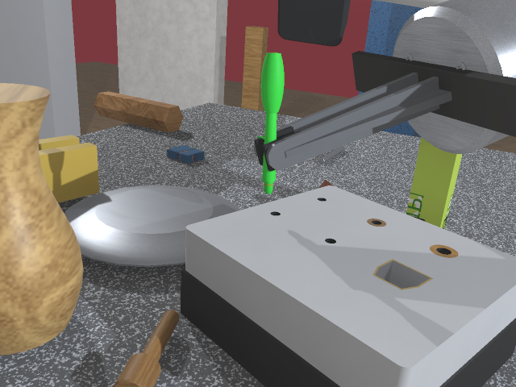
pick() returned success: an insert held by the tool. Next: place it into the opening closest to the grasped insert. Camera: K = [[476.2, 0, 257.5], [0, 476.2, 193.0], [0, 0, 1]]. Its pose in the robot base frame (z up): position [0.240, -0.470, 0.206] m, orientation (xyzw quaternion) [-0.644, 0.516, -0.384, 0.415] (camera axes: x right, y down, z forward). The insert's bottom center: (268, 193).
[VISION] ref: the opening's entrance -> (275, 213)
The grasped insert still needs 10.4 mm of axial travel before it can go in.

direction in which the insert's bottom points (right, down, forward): [-0.03, 0.96, 0.27]
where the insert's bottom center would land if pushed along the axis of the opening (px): (266, 214)
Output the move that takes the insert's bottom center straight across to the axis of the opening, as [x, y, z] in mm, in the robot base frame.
[2.5, -3.8, 0.0]
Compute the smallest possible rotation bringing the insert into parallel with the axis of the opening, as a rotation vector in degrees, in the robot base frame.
[3, -5, 0]
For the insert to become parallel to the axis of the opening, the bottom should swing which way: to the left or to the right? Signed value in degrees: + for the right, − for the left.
-2
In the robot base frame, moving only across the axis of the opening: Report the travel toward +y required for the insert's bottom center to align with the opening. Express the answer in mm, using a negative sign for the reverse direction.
-3.8
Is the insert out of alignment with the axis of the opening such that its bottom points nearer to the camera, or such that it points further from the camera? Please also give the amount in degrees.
5° nearer
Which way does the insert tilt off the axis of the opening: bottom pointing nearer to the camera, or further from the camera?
nearer
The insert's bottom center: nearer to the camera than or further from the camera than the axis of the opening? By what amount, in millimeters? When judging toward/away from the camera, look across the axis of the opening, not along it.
2.0 mm nearer
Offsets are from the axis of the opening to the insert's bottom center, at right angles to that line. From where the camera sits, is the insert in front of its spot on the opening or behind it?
in front
